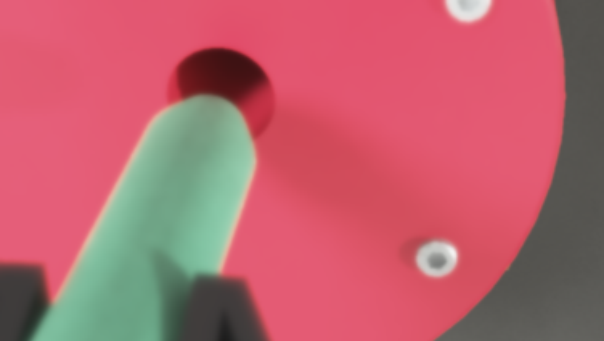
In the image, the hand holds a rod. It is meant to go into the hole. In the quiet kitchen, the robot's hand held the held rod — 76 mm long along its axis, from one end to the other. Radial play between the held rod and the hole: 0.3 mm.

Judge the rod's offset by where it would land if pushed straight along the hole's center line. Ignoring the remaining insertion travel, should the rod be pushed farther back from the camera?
Yes.

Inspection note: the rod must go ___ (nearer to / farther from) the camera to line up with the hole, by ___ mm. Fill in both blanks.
Farther from, 0.7 mm

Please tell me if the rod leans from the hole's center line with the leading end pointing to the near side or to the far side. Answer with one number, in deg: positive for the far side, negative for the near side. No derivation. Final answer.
3

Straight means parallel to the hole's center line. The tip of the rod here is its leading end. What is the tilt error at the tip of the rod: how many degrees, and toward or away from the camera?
3° away from the camera

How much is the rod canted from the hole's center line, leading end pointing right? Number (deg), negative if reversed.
2

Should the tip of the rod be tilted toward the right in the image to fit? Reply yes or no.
no
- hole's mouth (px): [221, 98]
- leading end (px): [208, 131]
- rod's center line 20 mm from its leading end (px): [172, 215]
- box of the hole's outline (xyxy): [166, 46, 275, 148]
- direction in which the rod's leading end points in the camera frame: [0.05, -0.49, 0.87]
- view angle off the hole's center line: 25 degrees
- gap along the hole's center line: 9.7 mm
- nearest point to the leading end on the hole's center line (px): [208, 138]
